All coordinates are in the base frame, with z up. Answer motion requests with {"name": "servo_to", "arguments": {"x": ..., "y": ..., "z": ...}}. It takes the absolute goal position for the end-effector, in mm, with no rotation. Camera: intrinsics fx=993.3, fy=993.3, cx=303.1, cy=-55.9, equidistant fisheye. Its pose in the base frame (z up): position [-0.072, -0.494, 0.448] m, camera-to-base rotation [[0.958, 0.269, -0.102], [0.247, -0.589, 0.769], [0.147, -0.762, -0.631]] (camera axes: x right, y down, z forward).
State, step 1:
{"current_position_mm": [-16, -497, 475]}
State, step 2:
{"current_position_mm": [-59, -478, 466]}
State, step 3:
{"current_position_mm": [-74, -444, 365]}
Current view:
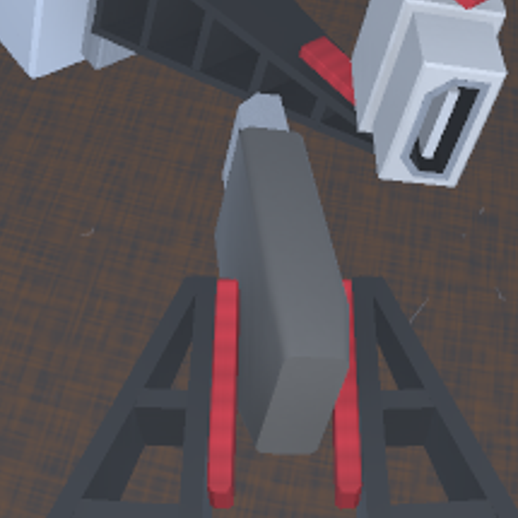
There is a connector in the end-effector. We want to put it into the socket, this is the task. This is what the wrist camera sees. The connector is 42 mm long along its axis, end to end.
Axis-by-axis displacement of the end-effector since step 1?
[-58, 53, -110]
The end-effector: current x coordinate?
-74 mm
